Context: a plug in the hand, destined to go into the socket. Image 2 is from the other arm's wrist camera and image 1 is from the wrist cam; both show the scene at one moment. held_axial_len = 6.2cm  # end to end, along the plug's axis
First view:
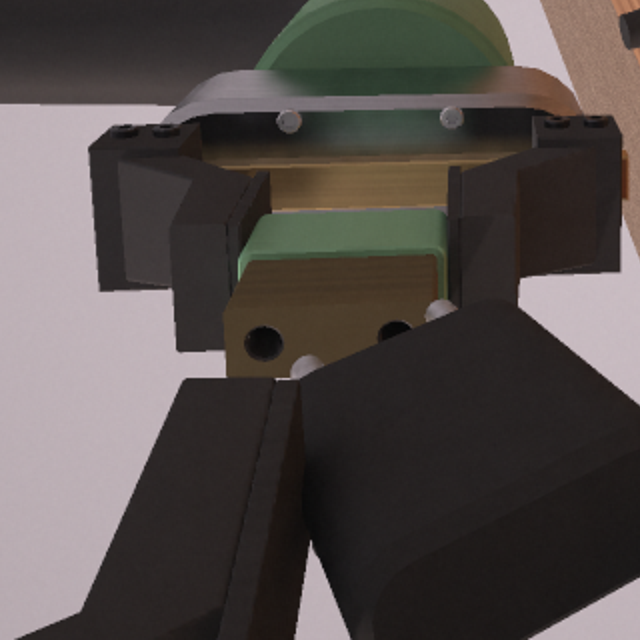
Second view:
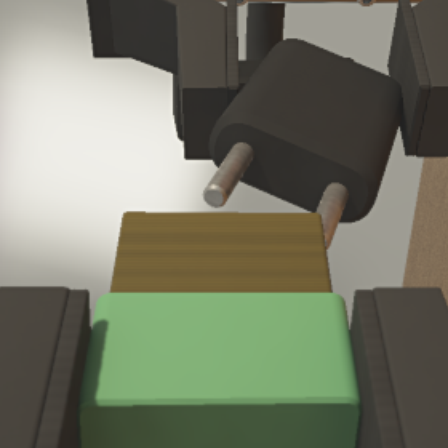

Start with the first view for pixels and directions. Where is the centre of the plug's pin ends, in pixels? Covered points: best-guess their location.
[374, 341]
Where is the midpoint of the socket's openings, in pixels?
[330, 340]
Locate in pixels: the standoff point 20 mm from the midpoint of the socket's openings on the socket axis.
[313, 408]
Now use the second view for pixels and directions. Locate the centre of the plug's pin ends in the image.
[265, 220]
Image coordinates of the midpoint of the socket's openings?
[222, 241]
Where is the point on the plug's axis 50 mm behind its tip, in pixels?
[325, 103]
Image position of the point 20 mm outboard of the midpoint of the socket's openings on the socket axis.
[222, 166]
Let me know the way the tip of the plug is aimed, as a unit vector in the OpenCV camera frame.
[-0.23, 0.32, -0.92]
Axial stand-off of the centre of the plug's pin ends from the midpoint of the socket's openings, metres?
0.0119 m
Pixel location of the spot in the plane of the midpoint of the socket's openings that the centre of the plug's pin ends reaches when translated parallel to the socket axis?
[267, 267]
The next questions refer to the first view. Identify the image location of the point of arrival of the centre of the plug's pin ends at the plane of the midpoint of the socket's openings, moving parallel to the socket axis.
[380, 305]
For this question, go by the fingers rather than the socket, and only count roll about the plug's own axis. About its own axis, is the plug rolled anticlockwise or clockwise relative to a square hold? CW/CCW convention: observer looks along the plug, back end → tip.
Anticlockwise
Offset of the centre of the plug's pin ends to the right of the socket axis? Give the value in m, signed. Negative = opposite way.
0.0060
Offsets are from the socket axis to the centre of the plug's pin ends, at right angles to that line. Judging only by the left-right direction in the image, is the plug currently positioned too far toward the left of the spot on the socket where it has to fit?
No
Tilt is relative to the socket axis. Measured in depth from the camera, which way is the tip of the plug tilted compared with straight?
Away from the camera
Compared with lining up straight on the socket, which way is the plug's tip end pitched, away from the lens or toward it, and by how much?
Away from the lens, 10°
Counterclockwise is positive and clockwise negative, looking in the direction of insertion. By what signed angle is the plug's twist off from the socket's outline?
+15°
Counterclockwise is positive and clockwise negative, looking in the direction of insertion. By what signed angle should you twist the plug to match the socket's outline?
-15°
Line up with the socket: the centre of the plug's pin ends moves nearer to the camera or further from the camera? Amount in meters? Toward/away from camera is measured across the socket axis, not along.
Further, 0.0067 m
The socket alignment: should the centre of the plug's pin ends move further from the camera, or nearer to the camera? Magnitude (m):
Further, 0.0067 m
